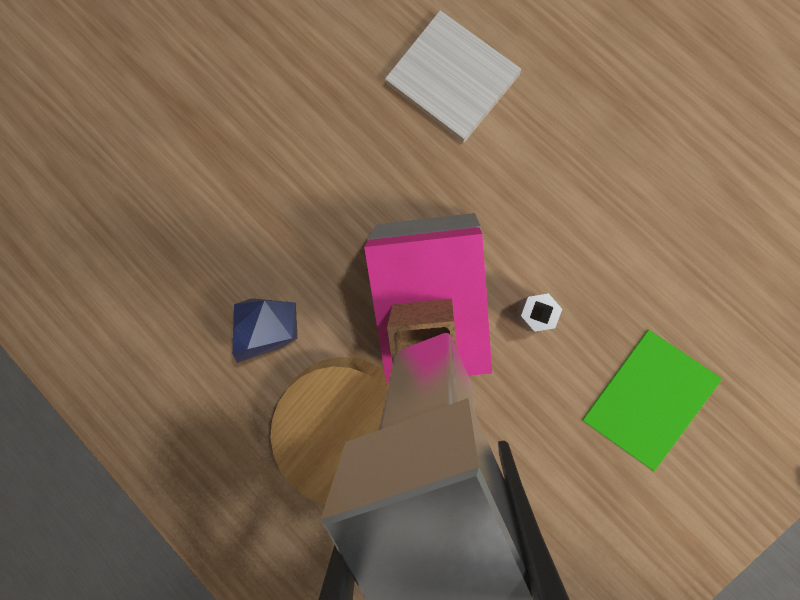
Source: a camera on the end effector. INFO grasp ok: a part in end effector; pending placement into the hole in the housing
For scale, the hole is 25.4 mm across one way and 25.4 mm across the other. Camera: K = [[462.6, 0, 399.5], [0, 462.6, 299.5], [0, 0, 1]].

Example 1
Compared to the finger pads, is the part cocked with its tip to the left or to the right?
right
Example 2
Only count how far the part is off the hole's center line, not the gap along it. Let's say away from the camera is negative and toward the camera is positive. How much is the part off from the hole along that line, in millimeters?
+5 mm
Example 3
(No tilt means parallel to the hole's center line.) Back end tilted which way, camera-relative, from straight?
Toward the camera.
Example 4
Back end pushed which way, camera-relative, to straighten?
Away from the camera.
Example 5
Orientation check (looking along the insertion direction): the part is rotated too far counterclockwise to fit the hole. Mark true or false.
True
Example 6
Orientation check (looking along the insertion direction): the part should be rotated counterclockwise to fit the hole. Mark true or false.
False
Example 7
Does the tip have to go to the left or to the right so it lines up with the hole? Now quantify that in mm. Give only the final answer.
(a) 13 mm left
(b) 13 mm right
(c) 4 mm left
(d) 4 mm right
c
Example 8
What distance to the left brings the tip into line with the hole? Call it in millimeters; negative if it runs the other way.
4
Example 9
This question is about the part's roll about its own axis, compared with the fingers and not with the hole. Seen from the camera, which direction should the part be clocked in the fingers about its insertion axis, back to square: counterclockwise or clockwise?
clockwise
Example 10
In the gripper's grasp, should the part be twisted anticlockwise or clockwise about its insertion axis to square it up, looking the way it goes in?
Clockwise
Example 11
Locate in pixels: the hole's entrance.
(424, 354)
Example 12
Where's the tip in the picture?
(432, 368)
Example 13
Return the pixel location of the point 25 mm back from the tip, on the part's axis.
(432, 396)
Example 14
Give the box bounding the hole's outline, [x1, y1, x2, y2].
[392, 326, 454, 381]
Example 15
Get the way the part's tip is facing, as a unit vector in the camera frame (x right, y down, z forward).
[0.07, -0.27, 0.96]
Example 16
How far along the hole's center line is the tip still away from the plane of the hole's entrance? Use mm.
21 mm
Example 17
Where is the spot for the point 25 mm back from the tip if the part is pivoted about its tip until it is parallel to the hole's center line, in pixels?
(431, 401)
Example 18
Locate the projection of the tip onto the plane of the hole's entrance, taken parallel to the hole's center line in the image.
(432, 345)
